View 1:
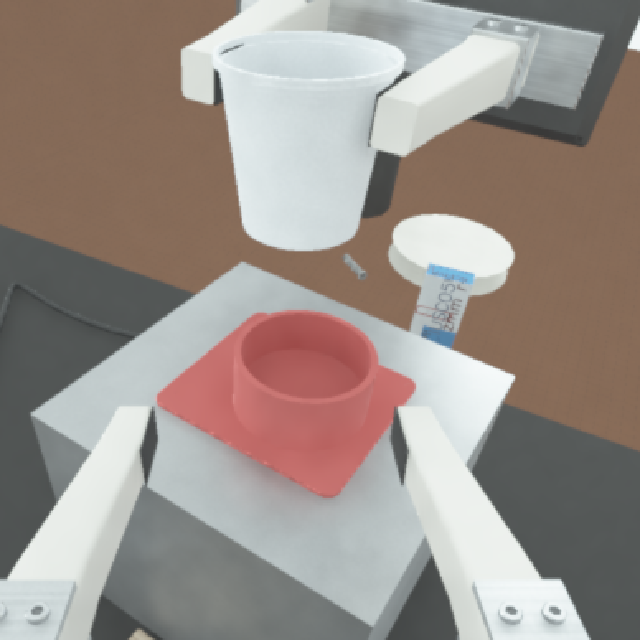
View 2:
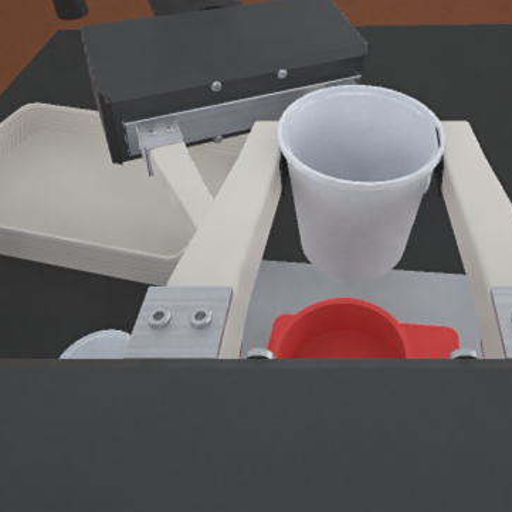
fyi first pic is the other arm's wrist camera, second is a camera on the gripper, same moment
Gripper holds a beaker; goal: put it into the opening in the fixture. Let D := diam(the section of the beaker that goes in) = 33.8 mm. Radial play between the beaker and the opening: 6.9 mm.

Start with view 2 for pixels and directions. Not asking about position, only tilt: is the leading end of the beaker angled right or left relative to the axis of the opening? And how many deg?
Left, 4°
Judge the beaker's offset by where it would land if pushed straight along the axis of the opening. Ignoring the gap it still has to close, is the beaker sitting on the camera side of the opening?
No
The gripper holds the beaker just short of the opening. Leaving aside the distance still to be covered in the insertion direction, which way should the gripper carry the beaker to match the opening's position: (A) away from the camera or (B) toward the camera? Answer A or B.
B
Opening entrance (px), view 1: (306, 352)
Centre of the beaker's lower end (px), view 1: (300, 222)
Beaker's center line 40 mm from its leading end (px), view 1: (307, 74)
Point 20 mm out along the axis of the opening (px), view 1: (312, 307)
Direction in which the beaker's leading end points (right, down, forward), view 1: [-0.01, 0.74, 0.68]
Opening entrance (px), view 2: (341, 356)
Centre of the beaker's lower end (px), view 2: (353, 239)
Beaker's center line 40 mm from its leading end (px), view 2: (360, 142)
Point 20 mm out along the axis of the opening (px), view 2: (340, 322)
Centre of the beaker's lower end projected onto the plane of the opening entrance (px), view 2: (354, 338)
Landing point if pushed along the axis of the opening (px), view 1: (285, 360)
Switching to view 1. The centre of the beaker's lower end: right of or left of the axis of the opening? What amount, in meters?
Left, 0.0071 m
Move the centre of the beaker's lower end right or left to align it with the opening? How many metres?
Right, 0.0071 m
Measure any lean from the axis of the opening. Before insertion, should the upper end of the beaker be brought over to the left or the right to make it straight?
right
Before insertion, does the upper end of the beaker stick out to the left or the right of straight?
left
